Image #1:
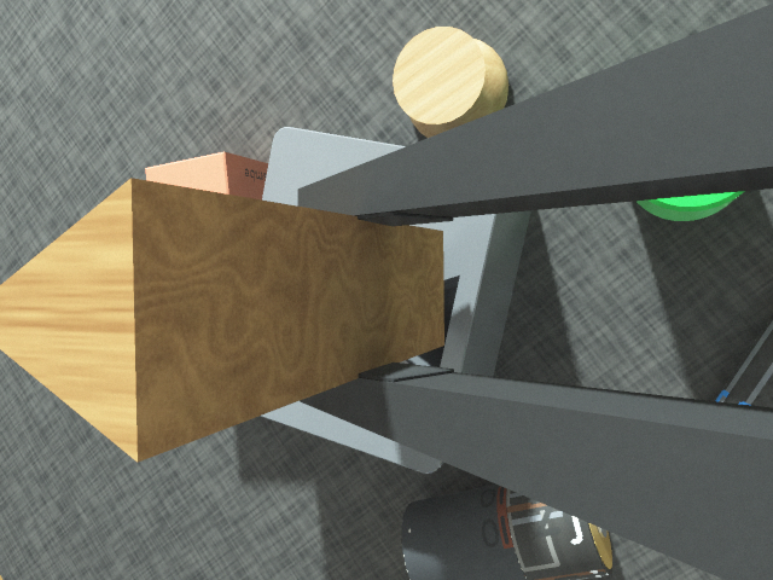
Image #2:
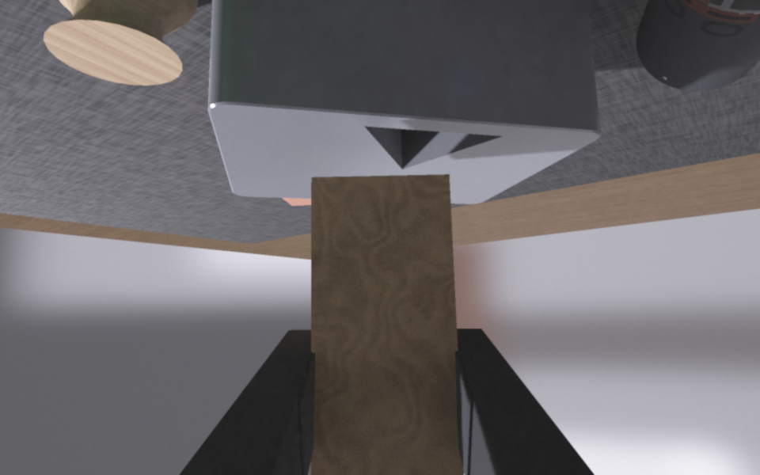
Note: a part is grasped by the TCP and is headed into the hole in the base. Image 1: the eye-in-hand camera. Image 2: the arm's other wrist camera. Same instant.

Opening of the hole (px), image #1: (415, 324)
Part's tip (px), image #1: (412, 288)
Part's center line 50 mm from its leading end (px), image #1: (331, 295)
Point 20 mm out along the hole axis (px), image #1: (390, 330)
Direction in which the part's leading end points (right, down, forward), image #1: [0.37, -0.03, 0.93]
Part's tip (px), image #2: (380, 186)
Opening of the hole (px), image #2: (423, 146)
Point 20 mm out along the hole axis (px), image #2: (426, 224)
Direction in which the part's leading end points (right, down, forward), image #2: [-0.02, -0.99, 0.17]
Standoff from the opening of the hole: 11.0 mm
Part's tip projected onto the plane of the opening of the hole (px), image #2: (379, 142)
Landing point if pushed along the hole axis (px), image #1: (425, 287)

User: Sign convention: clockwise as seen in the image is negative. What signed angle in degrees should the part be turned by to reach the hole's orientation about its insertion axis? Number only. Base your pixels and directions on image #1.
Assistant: -13

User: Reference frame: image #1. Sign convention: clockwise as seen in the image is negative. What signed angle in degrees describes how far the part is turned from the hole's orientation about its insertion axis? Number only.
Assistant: 13

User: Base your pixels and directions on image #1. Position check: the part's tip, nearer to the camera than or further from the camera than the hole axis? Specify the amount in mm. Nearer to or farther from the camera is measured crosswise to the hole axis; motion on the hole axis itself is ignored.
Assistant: Nearer, 4.8 mm

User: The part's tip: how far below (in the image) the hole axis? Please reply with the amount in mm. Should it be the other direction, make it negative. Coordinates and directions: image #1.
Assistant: -10.2

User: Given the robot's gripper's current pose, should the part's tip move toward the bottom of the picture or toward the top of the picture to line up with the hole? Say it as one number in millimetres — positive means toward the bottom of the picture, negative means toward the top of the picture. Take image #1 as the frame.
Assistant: 10.2
